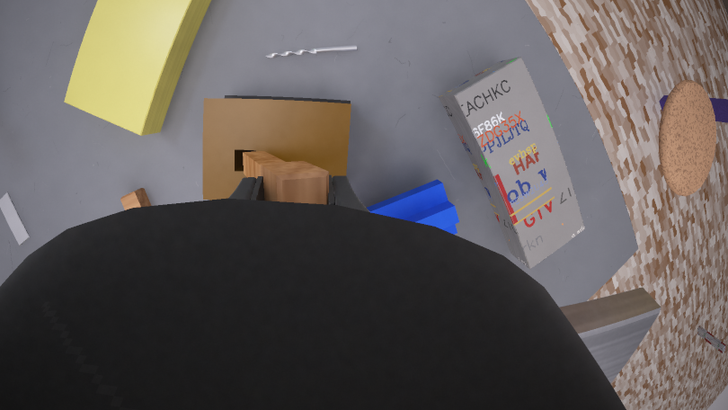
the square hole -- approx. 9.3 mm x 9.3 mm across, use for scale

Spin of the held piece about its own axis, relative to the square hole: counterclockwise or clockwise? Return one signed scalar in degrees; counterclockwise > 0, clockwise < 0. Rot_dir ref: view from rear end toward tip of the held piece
4

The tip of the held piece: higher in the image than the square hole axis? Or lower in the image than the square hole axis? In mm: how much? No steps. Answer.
higher, 0.1 mm

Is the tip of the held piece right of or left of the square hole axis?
right

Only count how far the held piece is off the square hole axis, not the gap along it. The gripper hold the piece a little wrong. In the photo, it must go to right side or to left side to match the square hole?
Left side

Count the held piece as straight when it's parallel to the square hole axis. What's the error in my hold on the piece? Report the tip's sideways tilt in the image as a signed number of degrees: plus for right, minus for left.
-20°

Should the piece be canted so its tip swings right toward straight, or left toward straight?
Right

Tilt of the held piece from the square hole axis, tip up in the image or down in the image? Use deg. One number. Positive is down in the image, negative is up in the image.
1

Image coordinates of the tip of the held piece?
[253, 162]

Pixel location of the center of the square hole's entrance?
[245, 160]

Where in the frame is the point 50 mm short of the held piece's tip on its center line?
[283, 184]

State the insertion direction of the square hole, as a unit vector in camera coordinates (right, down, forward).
[0.00, -0.23, 0.97]

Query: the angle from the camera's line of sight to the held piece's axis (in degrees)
12 degrees

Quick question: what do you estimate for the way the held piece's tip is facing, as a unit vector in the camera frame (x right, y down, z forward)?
[-0.35, -0.21, 0.91]

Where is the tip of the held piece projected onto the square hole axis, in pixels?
[242, 162]

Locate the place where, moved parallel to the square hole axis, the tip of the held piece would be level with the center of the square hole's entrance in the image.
[255, 160]

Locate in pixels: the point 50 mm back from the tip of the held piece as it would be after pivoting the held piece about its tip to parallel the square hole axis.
[219, 188]
